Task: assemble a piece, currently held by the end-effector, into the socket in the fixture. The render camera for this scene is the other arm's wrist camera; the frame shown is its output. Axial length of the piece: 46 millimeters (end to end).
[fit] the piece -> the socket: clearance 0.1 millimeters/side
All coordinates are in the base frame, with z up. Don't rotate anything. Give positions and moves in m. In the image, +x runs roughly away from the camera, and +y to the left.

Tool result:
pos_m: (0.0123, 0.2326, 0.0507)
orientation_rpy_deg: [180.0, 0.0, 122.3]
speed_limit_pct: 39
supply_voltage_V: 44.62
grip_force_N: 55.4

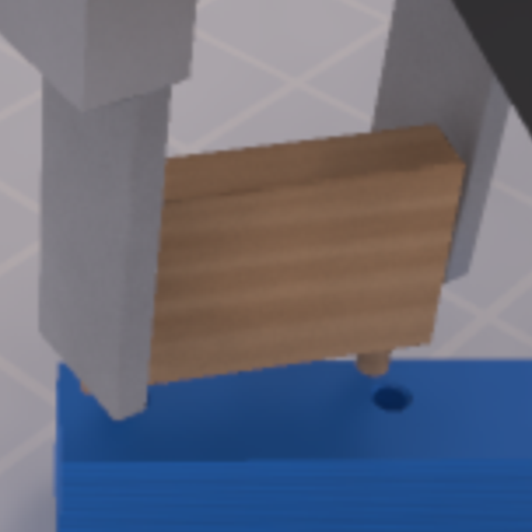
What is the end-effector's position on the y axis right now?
0.2326 m
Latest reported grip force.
55.4 N
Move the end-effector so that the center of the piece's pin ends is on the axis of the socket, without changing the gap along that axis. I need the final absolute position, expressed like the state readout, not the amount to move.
(0.0113, 0.2300, 0.0507)
